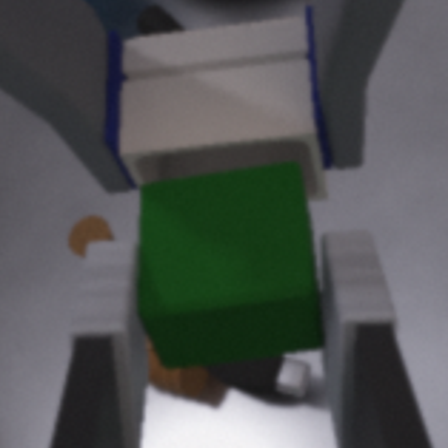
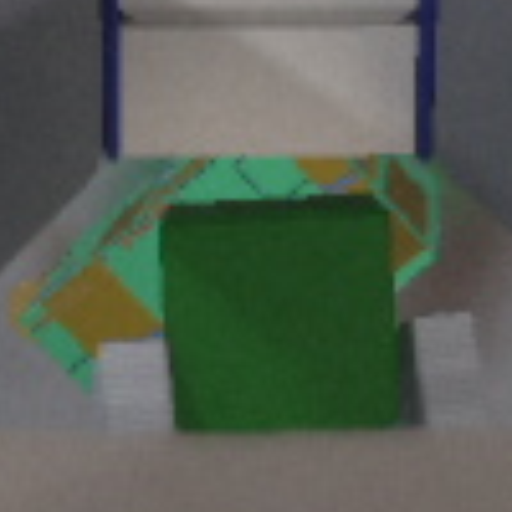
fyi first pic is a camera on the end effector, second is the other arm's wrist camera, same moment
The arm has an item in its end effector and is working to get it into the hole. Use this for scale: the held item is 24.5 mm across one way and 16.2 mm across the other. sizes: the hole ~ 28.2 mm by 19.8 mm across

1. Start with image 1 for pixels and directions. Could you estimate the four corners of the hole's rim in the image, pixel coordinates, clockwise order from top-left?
[130, 157], [307, 137], [320, 197], [159, 213]

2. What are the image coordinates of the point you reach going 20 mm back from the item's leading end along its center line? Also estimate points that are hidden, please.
[232, 307]

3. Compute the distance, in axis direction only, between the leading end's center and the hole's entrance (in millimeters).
7.3 mm

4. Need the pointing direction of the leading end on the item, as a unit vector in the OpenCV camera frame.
[-0.04, -0.75, 0.66]

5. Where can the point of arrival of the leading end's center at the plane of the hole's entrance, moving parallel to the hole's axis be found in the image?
[227, 161]

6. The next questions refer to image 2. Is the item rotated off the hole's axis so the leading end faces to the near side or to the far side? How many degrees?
far side, 12 degrees

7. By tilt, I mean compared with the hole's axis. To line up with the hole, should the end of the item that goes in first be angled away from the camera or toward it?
toward

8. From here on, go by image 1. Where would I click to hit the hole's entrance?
[229, 178]

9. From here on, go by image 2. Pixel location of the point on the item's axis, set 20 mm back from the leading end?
[281, 380]

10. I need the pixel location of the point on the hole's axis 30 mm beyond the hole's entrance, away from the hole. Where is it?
[263, 369]

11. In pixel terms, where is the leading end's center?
[272, 204]

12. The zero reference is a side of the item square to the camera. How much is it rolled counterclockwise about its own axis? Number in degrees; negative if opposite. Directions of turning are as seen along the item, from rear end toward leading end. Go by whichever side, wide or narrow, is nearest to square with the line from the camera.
-1

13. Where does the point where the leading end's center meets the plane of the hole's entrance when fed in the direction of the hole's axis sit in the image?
[272, 140]

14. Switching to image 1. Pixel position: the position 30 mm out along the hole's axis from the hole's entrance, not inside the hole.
[233, 351]

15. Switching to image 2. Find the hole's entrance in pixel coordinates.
[264, 127]

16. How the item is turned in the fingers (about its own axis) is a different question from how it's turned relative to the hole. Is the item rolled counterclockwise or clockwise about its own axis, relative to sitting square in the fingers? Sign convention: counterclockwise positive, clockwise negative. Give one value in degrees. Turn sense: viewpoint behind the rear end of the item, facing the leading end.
9

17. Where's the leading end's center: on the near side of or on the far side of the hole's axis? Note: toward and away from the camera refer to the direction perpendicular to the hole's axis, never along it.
near side

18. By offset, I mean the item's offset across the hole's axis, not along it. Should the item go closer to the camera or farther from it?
Farther

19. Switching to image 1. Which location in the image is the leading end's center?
[228, 201]
